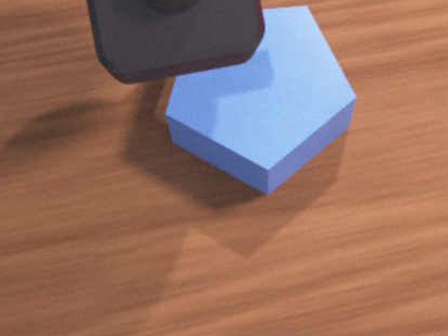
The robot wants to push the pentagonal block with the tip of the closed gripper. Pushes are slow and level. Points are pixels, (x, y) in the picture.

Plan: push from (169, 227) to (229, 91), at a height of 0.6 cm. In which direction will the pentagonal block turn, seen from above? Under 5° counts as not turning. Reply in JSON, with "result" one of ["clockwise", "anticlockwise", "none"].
{"result": "clockwise"}
